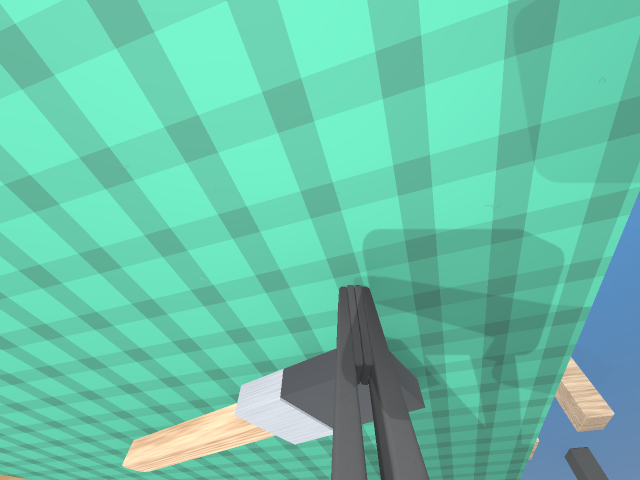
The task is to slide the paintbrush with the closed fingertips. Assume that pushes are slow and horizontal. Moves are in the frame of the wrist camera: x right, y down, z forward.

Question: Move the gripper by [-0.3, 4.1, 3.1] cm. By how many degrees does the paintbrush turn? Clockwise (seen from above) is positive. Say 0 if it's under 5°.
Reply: 10

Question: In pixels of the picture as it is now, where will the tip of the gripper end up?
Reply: [336, 378]

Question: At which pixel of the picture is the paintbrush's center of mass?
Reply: [264, 416]
